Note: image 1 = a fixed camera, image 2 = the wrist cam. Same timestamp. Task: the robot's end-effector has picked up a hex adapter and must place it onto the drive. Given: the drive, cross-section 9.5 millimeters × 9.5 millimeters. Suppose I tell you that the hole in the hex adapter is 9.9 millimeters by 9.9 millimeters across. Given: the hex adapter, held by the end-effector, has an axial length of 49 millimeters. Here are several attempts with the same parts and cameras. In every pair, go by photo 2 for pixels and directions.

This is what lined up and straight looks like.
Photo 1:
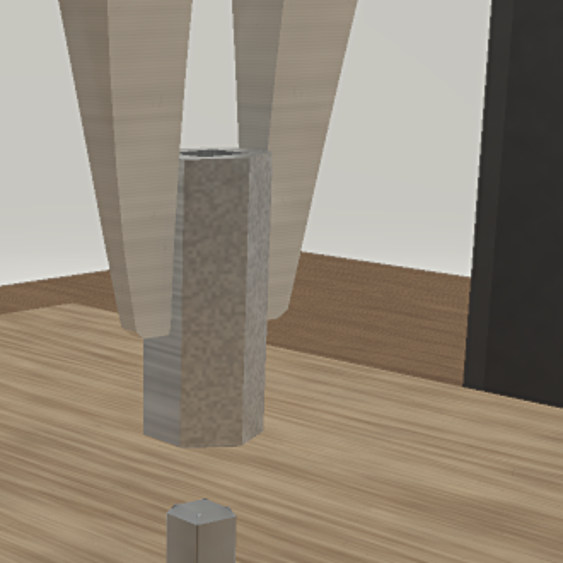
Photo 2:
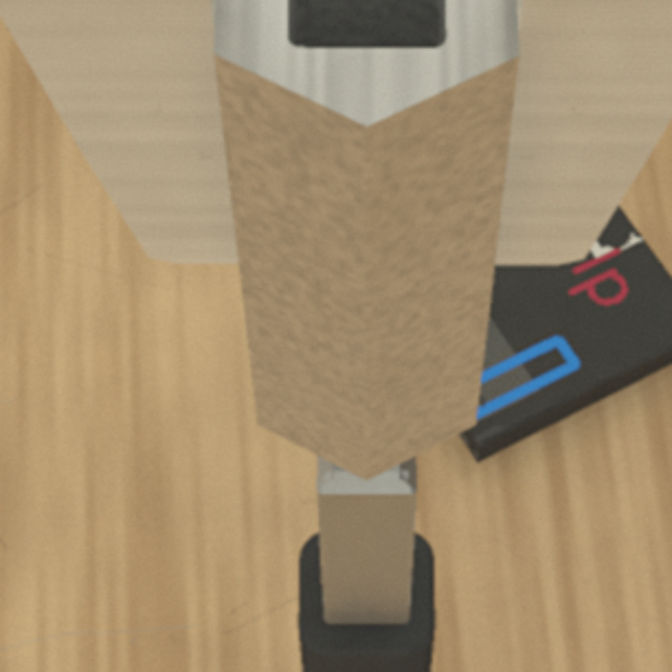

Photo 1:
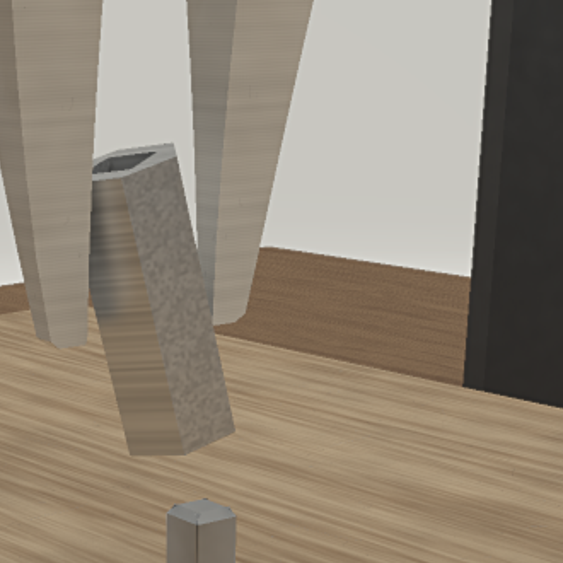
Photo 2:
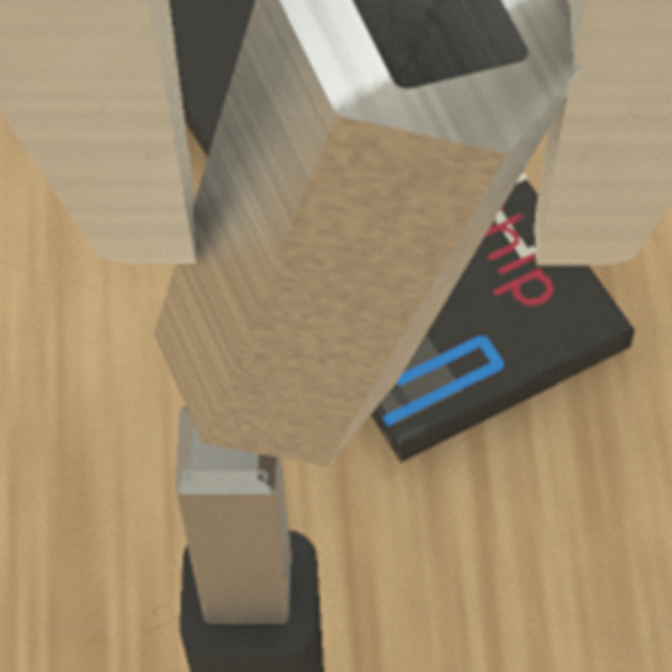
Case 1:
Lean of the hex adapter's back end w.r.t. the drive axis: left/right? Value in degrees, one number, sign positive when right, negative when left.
14

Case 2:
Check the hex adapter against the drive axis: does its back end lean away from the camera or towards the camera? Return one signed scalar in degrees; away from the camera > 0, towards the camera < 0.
-4

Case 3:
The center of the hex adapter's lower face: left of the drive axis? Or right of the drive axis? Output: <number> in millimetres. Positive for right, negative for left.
5.5

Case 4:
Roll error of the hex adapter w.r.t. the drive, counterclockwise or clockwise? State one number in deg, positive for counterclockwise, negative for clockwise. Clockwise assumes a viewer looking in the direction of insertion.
25

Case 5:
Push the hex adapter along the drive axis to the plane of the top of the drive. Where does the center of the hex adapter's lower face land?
(283, 436)

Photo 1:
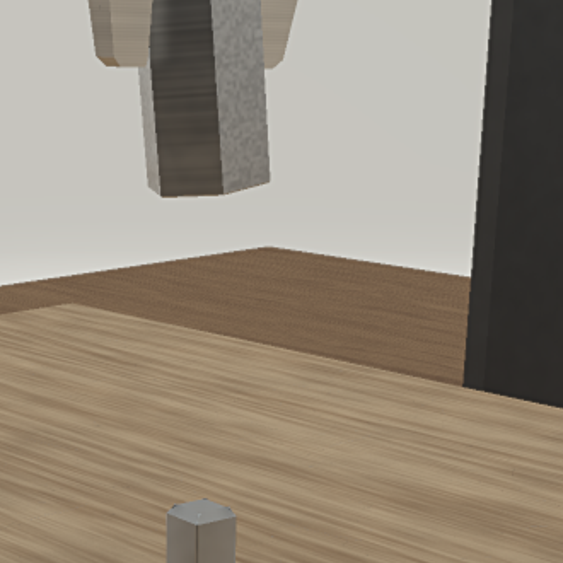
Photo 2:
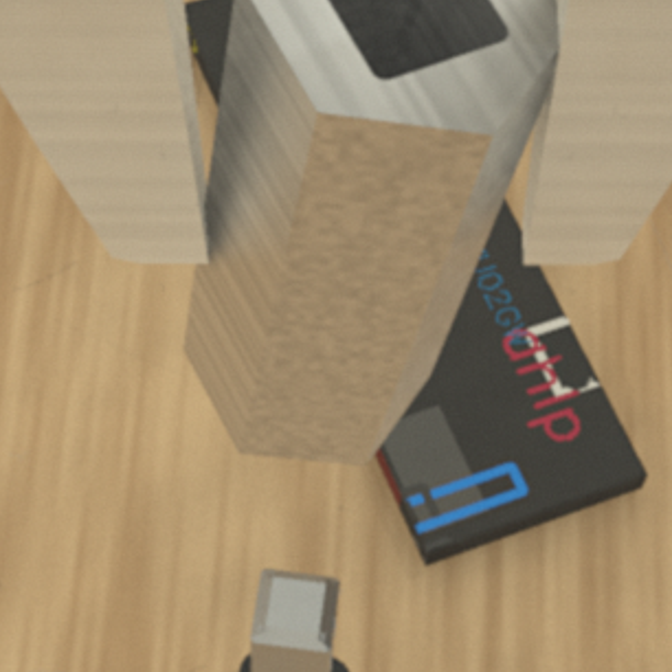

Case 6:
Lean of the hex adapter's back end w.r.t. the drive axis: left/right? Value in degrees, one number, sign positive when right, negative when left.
6

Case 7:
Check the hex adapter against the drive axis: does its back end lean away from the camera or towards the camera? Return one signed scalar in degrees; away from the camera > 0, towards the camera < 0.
-1

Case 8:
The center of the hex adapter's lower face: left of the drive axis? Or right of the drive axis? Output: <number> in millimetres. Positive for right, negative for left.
0.0

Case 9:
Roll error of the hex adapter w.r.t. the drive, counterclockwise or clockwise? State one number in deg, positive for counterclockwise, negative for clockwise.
35

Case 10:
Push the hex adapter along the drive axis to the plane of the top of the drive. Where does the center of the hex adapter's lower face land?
(296, 604)
